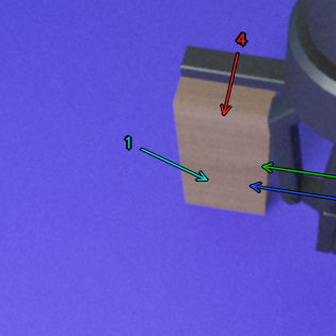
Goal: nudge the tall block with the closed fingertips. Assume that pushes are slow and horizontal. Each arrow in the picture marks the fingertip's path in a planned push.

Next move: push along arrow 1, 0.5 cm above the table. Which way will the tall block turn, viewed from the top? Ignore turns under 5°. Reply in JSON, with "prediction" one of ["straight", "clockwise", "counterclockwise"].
{"prediction": "straight"}
